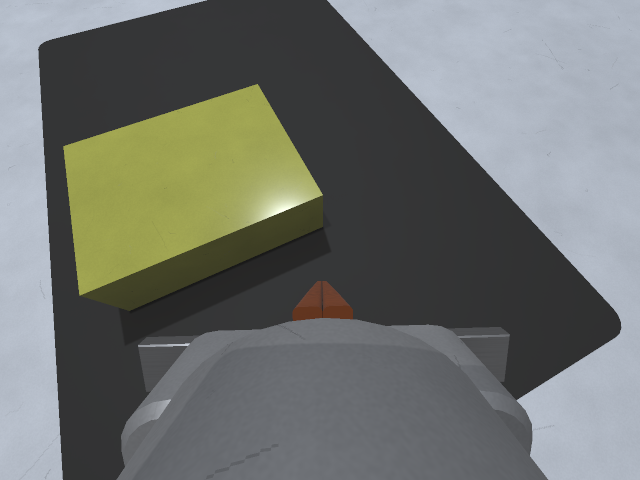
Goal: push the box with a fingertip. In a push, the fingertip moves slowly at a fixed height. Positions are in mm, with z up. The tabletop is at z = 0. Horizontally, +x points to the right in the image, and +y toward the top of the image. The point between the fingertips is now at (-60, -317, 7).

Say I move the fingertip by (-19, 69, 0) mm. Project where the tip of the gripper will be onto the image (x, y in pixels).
(293, 192)

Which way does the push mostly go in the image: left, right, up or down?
up

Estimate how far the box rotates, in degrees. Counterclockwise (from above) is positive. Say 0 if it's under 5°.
19
